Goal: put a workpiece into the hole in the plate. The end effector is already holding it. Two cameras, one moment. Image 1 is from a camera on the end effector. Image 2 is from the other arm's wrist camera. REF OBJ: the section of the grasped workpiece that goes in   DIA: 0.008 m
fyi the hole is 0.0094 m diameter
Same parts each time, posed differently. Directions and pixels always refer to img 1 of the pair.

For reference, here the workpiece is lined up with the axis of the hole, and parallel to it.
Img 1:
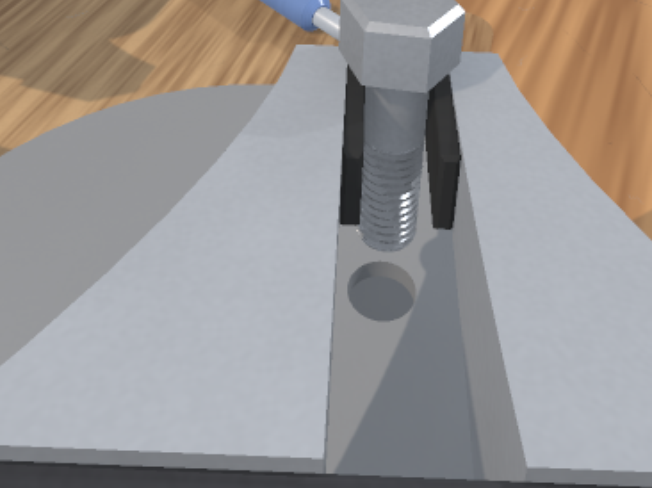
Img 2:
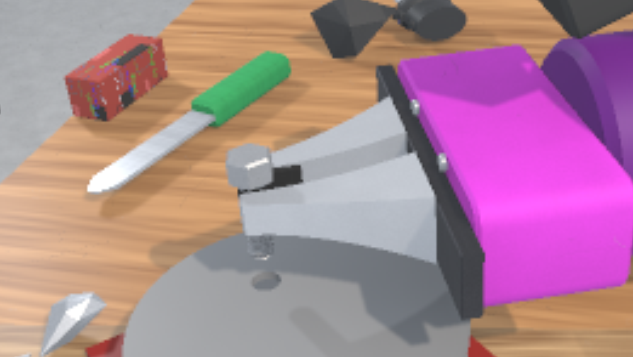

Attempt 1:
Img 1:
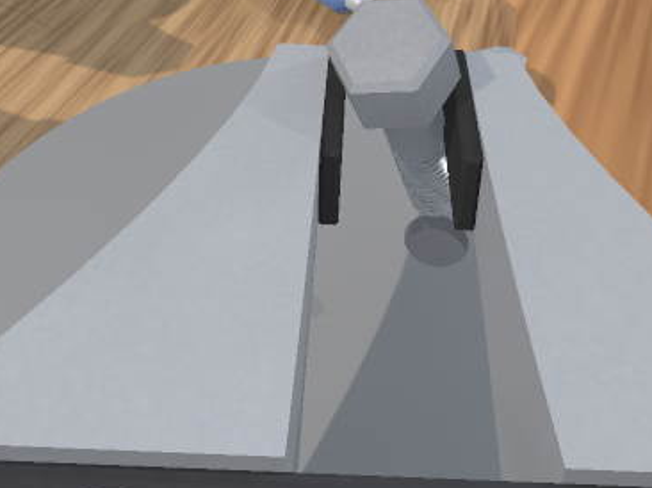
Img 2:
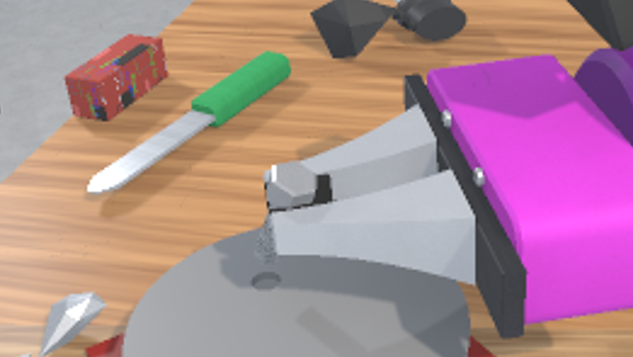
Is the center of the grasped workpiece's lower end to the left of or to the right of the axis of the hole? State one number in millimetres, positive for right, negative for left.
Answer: -1

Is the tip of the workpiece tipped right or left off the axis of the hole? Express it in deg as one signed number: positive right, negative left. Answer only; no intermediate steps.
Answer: 12

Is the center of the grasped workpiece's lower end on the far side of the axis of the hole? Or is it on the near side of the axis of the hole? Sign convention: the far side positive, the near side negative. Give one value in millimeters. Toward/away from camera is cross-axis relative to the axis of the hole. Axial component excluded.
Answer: -1
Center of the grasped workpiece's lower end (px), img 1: [436, 190]
